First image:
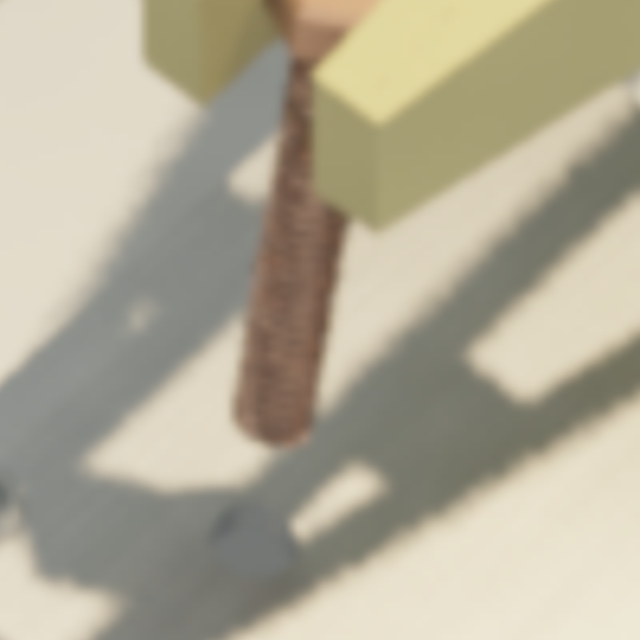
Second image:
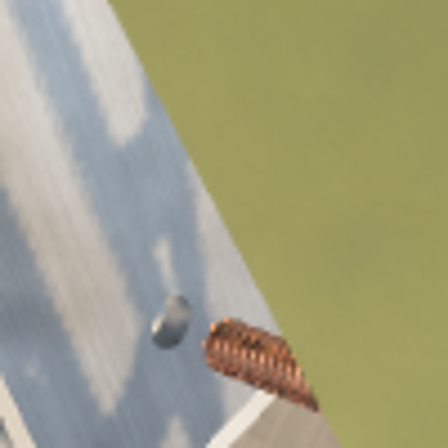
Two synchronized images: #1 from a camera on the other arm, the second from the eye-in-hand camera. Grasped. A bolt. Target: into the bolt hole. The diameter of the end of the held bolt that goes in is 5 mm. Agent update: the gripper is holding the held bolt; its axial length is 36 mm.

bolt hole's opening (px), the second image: (171, 322)
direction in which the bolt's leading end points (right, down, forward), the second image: [-0.76, -0.33, 0.56]
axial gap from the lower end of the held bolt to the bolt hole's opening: 8 mm
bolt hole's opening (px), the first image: (254, 539)
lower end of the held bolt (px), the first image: (271, 419)
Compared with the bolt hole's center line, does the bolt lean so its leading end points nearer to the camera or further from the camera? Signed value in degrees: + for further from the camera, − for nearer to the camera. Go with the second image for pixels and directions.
8
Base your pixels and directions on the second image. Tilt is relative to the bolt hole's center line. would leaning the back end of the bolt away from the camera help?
yes
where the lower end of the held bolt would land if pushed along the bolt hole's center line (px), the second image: (151, 315)
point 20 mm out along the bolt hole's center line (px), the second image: (344, 392)
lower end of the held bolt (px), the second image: (222, 344)
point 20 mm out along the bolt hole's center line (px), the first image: (288, 346)
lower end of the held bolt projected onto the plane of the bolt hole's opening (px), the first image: (257, 498)
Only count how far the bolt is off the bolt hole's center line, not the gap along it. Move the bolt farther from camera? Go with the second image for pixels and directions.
Yes
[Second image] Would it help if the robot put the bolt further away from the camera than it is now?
Yes
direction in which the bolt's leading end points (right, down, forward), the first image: [-0.02, 0.75, 0.66]
